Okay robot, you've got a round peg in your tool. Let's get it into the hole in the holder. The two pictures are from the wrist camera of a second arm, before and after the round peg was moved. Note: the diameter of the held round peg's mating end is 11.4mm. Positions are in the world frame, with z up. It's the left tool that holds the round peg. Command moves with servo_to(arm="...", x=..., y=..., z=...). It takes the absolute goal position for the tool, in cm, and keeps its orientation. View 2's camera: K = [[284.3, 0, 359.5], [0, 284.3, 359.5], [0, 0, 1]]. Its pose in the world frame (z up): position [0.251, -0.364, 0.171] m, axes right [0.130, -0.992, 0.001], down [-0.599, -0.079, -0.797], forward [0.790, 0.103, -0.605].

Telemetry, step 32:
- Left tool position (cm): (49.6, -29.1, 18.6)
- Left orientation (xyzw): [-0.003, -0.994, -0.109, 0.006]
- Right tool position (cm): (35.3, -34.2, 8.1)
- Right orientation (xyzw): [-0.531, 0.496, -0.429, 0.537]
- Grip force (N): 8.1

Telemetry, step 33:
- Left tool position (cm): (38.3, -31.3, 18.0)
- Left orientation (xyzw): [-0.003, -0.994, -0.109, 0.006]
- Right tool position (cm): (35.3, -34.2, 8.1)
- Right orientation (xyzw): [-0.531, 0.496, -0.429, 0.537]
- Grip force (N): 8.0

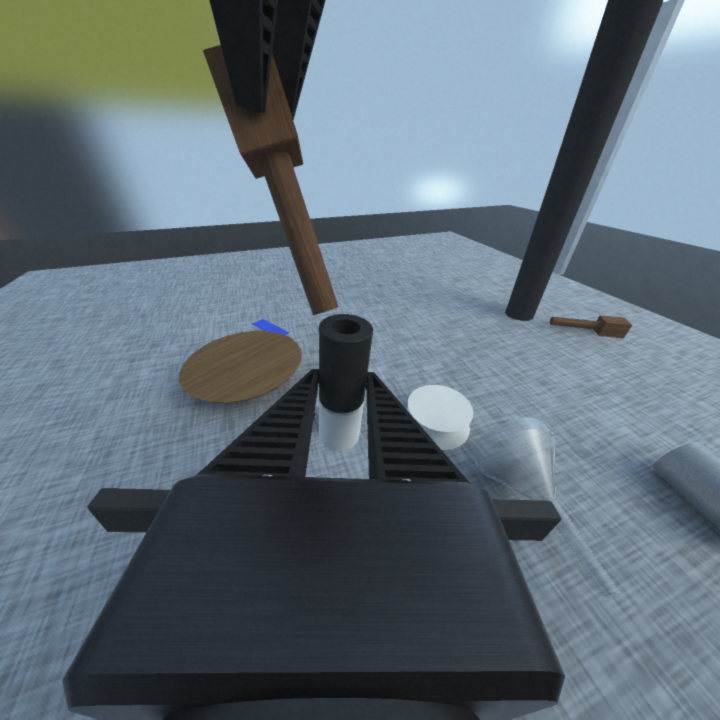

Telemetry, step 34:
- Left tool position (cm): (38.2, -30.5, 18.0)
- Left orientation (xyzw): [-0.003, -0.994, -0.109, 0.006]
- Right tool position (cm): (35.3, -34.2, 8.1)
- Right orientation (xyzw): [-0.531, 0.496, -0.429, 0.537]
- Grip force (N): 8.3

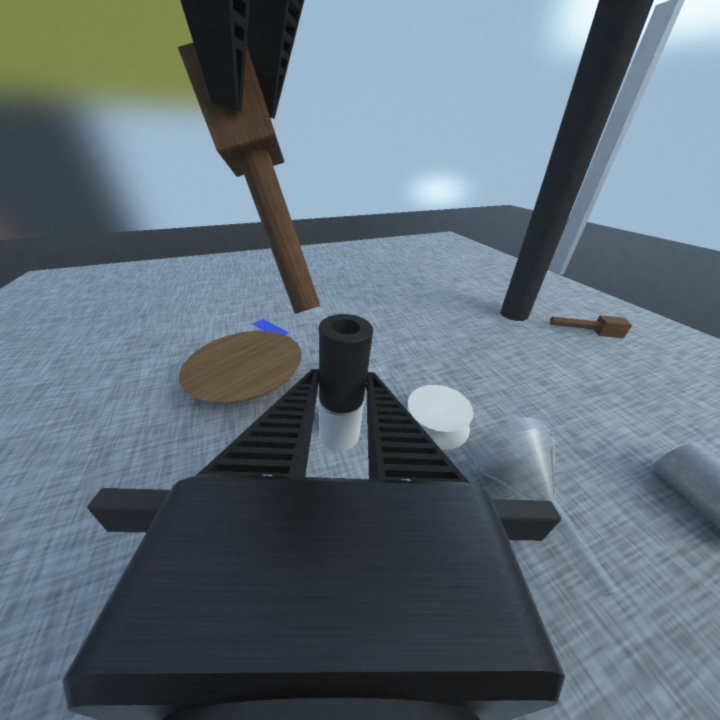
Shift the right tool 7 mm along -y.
servo_to(arm="right", x=35.3, y=-34.9, z=8.1)
